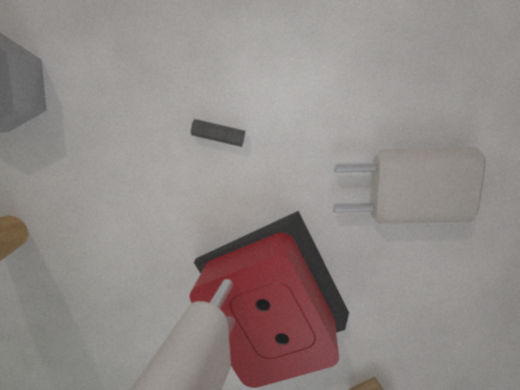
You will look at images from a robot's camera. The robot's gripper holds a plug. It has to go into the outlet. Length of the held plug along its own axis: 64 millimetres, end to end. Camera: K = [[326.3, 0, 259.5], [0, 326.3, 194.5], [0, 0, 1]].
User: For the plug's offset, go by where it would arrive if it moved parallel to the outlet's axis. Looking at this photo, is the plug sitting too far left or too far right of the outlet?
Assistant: It's sitting too far left.
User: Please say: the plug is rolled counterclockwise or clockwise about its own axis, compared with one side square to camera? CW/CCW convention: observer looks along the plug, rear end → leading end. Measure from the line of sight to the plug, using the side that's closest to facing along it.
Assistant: Counterclockwise
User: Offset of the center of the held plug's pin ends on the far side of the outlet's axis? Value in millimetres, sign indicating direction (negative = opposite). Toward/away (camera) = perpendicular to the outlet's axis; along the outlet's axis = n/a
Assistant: -8.5
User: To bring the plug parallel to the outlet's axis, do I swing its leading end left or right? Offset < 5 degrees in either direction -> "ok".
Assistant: Left
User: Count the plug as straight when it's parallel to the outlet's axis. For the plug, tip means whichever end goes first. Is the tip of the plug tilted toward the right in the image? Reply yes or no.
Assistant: yes
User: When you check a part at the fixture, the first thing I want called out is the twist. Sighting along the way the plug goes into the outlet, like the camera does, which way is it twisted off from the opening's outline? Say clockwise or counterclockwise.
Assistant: clockwise
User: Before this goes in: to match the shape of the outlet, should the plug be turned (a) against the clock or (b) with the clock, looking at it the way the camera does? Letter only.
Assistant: a
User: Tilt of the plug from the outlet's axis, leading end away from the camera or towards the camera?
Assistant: Towards
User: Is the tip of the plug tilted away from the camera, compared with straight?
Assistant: No
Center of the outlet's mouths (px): [272, 322]
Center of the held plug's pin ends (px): [229, 301]
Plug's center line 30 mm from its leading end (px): [198, 360]
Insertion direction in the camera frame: [0.13, -0.31, 0.94]
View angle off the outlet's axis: 39.9 degrees
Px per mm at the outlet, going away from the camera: 1.9
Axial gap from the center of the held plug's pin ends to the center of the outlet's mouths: 4.6 mm
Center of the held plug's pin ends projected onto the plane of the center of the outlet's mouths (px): [232, 295]
